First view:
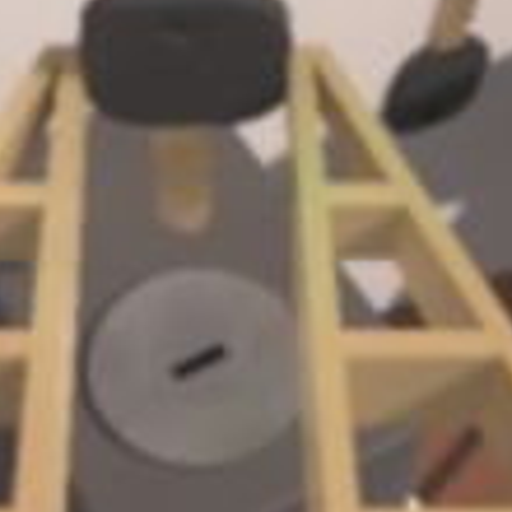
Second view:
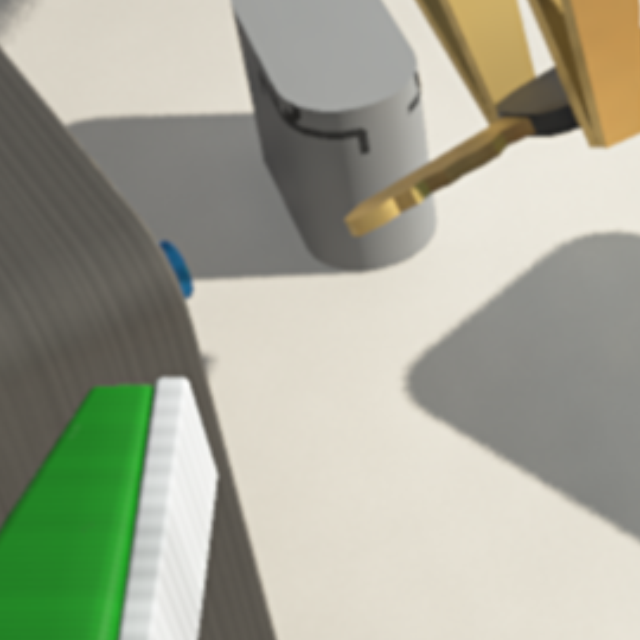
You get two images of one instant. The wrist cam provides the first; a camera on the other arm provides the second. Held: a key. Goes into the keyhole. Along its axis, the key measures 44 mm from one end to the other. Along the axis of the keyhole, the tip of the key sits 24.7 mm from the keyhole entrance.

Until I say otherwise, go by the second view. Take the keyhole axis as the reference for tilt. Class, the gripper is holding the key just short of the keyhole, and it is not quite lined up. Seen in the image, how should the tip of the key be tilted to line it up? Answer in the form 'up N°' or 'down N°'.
up 7.0°

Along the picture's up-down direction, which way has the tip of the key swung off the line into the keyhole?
Downward

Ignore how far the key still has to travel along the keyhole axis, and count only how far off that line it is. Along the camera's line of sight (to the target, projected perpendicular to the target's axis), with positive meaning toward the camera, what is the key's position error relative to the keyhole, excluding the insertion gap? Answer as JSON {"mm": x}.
{"mm": -1.2}

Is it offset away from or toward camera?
Away

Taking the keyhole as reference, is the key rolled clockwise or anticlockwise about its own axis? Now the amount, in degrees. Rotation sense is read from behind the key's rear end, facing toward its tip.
29.1° clockwise

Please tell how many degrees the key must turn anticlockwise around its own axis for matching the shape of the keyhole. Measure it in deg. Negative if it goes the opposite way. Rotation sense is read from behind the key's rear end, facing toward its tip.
29.1

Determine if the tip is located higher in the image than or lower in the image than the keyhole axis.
Lower

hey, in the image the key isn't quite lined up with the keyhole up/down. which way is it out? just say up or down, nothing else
down
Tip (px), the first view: (191, 222)
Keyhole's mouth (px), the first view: (199, 361)
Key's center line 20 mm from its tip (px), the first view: (188, 130)
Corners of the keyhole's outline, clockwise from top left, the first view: (168, 368), (220, 342), (229, 355), (177, 381)
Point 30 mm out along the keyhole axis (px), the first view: (193, 224)
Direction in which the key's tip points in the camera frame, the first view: [0.02, 0.57, 0.82]
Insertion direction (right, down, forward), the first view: [0.03, 0.67, 0.74]
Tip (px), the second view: (352, 228)
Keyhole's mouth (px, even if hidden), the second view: (129, 283)
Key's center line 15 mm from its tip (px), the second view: (463, 160)
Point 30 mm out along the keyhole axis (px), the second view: (382, 172)
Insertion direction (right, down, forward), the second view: [-0.84, 0.44, -0.33]
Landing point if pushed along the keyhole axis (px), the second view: (144, 320)
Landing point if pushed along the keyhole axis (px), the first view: (196, 333)

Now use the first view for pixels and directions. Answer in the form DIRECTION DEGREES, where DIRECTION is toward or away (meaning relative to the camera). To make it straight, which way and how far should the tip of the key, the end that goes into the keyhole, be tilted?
toward 7.2

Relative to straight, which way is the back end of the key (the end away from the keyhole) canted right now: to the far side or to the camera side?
Camera side

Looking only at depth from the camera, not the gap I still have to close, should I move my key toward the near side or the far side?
Toward the near side.

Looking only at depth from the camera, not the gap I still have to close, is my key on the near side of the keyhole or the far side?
It's on the far side.
